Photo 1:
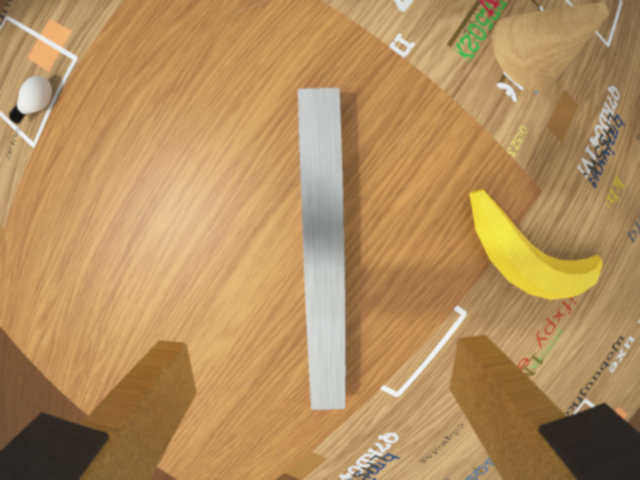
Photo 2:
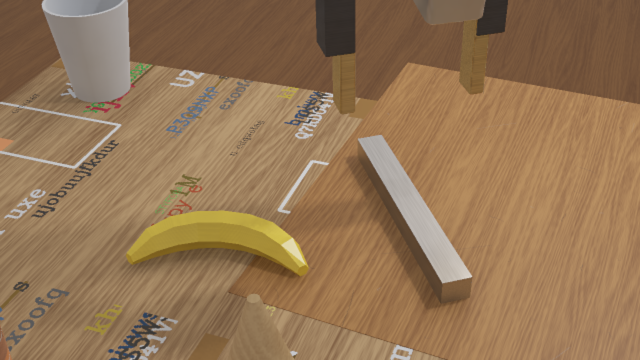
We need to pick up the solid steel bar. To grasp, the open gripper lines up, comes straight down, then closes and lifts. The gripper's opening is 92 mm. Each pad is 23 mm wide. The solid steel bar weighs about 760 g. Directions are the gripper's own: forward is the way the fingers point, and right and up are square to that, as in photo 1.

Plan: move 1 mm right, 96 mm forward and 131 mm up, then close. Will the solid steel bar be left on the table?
Yes.

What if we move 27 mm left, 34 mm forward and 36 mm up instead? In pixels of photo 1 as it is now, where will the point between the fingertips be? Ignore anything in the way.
(255, 251)

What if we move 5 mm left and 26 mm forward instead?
(308, 338)
